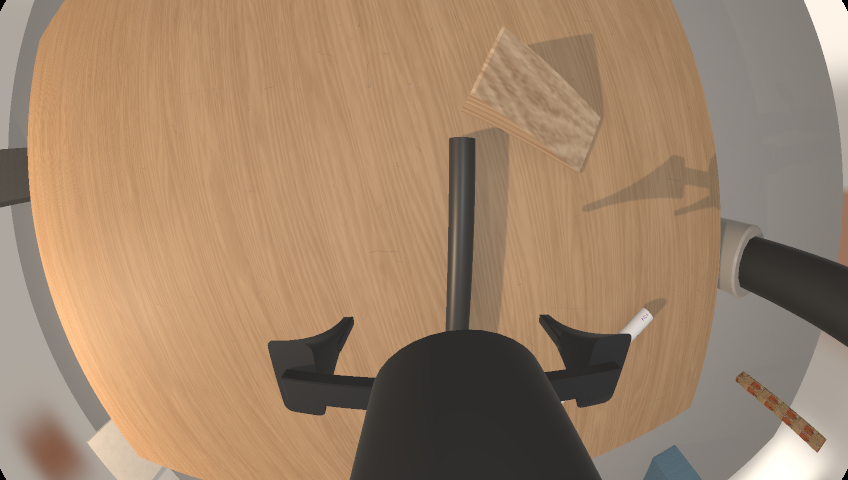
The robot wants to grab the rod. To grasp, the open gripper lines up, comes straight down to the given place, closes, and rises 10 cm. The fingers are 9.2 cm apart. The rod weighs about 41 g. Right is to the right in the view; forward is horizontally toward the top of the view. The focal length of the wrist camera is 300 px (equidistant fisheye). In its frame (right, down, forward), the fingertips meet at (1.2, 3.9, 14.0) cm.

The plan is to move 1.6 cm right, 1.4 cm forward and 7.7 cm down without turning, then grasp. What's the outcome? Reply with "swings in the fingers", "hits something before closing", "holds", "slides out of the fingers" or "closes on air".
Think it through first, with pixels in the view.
Open fingertips: (399, 254) and (525, 253)
Their height above the table: 0.8 cm
Way in: clear.
The fingers overlap it by 1.0 cm from their tips.
Width at the pads: 1.7 cm
Once gripped, the pads press on it head-on.
Weight: about 41 g
Center of mass: (459, 265), 0.9 cm horizontally from the middle of where it's gripped
The pads can hold that.
Answer: holds
